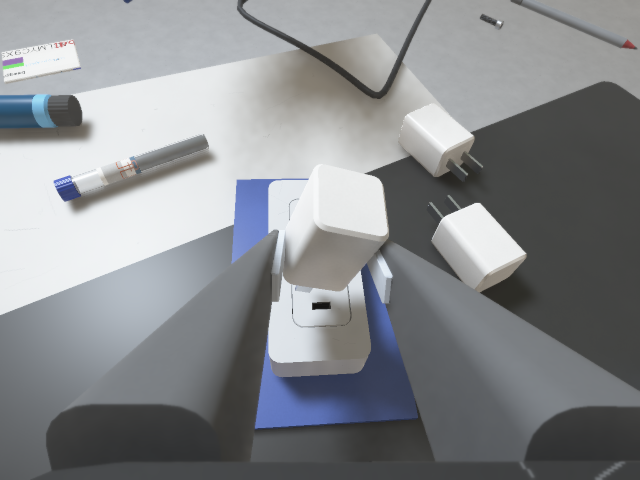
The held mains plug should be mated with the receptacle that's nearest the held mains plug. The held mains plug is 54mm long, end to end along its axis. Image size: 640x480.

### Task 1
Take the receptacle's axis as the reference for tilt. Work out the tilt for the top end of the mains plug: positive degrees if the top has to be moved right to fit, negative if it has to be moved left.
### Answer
-16.2°
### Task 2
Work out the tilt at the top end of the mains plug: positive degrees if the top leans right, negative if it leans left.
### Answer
+16.2°
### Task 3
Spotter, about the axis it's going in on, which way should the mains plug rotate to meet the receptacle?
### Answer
Counterclockwise
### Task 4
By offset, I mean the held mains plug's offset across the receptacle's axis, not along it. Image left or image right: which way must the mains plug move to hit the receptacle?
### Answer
Image right
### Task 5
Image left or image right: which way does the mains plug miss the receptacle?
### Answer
Image left
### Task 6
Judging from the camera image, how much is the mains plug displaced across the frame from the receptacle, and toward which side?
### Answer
8.3 mm toward the left
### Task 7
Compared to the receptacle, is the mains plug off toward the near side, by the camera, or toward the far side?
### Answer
Toward the near side, 1.0 mm.
